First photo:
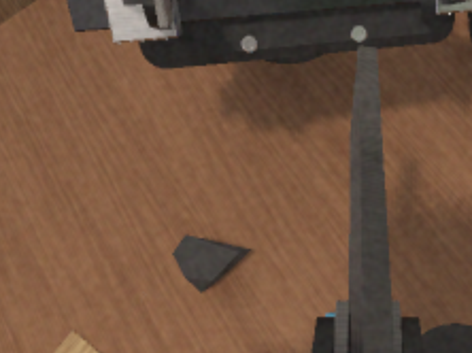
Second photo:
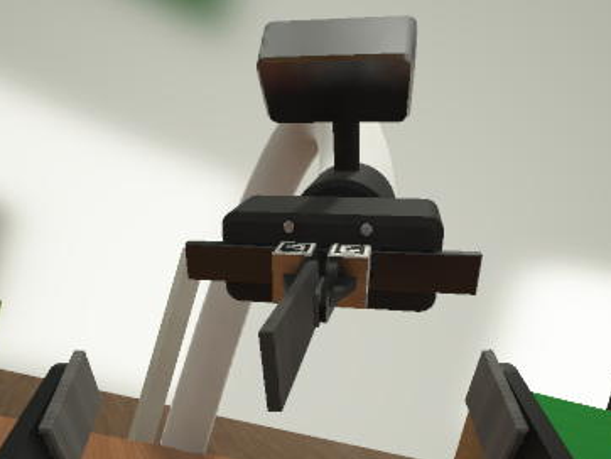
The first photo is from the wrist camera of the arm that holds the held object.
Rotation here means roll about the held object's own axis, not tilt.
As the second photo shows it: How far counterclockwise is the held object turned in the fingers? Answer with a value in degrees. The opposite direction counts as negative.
6
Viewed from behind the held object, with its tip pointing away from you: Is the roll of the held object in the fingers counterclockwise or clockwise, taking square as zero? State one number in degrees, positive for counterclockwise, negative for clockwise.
-6
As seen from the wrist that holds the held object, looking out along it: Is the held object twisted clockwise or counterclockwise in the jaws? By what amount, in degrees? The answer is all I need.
6 deg clockwise
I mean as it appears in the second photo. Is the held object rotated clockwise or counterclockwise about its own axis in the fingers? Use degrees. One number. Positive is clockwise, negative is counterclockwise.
-6
